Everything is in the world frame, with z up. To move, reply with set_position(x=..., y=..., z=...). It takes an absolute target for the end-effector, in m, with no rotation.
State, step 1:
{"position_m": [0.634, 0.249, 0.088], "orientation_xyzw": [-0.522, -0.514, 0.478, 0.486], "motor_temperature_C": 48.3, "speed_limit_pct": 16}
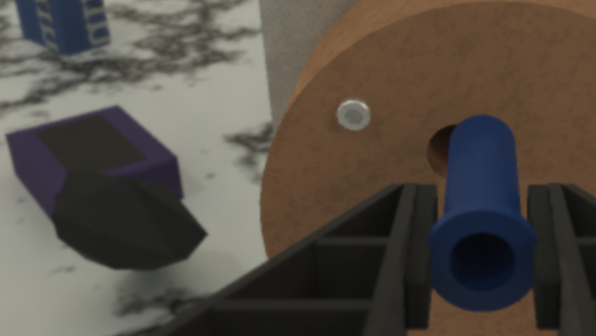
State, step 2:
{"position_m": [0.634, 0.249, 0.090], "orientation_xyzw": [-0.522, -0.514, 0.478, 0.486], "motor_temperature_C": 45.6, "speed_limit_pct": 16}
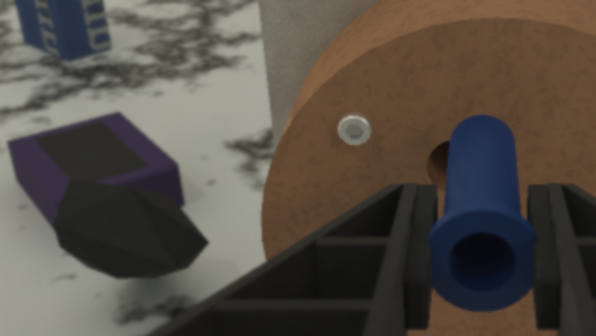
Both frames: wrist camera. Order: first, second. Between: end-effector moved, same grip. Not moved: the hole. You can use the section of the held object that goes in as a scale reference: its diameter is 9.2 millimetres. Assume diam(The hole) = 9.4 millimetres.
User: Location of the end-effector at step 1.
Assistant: [0.634, 0.249, 0.088]
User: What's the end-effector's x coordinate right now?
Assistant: 0.634 m
